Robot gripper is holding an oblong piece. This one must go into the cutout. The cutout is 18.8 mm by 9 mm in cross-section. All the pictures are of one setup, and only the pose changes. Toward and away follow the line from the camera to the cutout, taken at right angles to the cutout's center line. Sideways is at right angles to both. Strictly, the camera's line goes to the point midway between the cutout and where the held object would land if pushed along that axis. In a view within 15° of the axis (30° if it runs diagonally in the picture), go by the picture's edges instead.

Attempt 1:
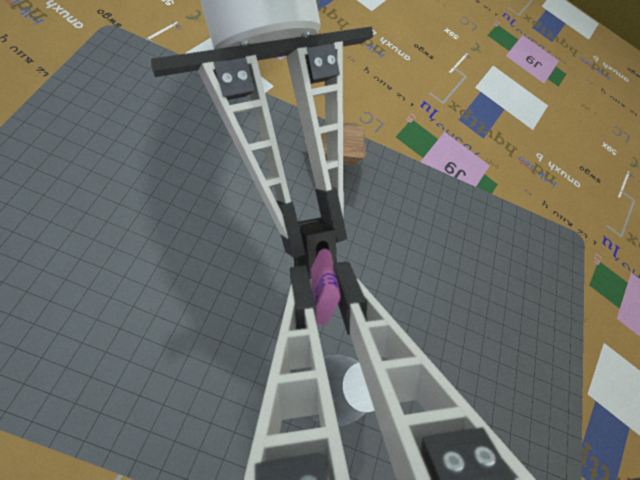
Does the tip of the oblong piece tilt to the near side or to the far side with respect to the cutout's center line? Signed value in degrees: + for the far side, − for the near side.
21

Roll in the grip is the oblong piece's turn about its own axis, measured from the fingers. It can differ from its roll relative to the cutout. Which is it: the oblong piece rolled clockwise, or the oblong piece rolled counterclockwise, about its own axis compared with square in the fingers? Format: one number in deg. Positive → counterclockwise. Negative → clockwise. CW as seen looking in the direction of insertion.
-27

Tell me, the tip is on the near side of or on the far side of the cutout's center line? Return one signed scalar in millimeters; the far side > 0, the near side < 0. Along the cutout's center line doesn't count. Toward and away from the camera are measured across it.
-4.6

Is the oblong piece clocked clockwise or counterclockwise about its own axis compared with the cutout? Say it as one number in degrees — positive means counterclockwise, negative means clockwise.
-29
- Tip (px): (321,262)

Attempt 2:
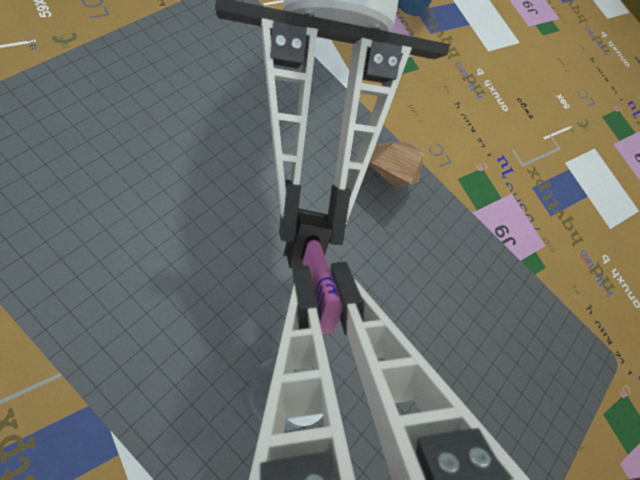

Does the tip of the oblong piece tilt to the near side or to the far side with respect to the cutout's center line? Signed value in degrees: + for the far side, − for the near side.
0

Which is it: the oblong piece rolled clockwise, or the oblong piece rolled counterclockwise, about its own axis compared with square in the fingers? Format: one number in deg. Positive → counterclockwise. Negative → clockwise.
-18

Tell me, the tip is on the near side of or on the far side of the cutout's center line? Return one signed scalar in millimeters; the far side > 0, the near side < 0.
0.4

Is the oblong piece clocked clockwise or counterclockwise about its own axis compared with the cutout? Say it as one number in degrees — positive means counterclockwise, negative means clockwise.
0
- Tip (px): (311,254)

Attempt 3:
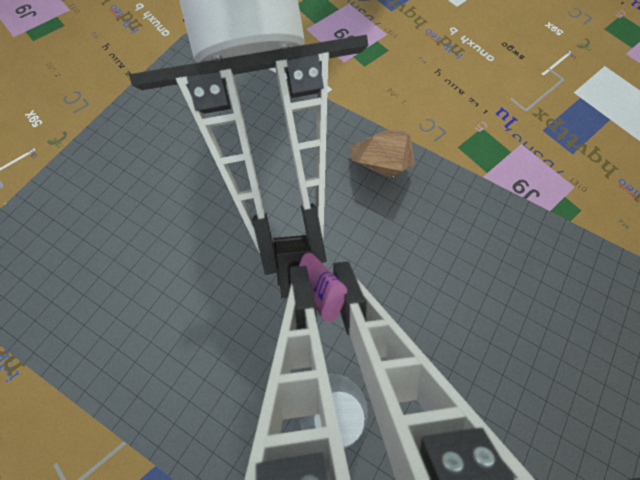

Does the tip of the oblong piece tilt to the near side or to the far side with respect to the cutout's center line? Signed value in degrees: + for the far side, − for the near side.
9

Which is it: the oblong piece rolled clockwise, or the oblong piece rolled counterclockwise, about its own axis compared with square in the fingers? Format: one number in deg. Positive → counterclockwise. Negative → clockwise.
-26

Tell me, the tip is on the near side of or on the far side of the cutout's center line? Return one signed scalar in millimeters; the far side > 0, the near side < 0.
-4.8

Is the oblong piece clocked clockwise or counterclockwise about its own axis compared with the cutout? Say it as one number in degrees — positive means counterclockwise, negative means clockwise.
-26
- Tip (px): (305,267)
